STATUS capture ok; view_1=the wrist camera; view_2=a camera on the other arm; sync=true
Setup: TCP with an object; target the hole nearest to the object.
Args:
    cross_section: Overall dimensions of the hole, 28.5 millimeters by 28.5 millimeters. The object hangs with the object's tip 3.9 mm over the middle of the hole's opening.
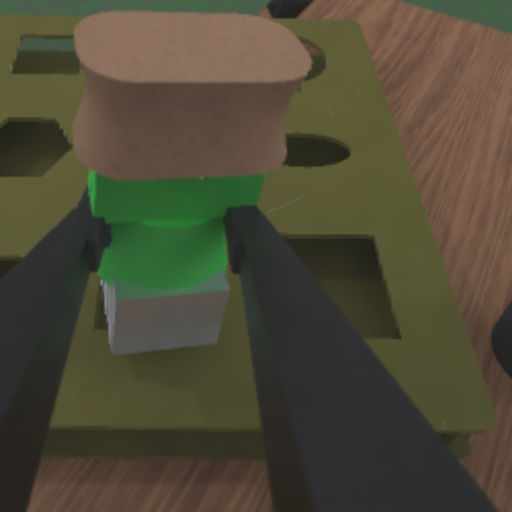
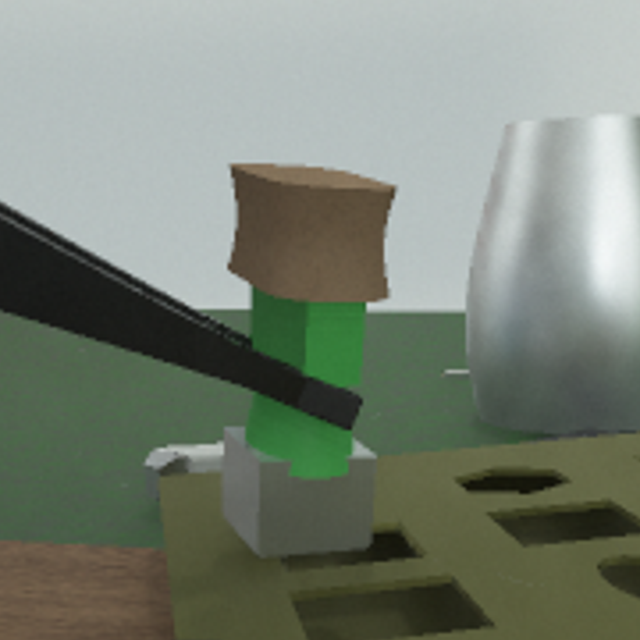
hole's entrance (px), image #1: (156, 280)
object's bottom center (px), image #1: (155, 308)
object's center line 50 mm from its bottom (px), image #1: (178, 150)
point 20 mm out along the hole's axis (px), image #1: (154, 232)
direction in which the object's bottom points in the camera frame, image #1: [-0.13, 0.77, 0.62]
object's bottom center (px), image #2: (294, 533)
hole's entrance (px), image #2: (346, 545)
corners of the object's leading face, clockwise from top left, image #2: (225, 518), (326, 511), (366, 548), (259, 558)
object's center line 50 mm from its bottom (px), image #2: (305, 299)
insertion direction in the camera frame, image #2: [0.04, 0.95, 0.32]
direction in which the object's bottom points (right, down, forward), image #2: [-0.09, 0.91, 0.40]
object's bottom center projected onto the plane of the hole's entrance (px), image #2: (296, 550)
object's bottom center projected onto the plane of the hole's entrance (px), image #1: (155, 317)
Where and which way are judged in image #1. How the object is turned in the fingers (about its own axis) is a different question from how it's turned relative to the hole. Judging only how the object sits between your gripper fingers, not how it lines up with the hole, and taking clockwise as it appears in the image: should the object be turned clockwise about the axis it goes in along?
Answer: Yes
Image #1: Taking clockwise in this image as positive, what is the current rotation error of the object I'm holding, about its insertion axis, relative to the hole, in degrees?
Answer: -12°
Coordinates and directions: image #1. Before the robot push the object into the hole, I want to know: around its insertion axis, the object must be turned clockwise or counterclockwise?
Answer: Clockwise
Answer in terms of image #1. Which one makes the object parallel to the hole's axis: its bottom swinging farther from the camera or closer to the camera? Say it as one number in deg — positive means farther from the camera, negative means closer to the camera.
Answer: 6
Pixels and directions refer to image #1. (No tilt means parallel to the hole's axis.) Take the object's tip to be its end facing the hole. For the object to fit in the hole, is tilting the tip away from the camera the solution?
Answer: Yes
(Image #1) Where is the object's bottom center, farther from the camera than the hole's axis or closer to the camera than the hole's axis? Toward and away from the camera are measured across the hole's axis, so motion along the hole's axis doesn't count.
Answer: closer
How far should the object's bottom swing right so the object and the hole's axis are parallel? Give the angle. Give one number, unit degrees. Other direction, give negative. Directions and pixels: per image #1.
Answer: 7
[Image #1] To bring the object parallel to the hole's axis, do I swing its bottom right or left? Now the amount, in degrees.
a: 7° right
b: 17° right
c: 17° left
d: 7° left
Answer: a
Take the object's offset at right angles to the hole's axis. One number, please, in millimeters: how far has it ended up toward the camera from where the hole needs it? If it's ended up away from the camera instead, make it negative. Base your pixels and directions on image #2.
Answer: +2 mm
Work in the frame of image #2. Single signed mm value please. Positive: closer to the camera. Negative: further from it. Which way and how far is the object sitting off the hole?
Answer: 2
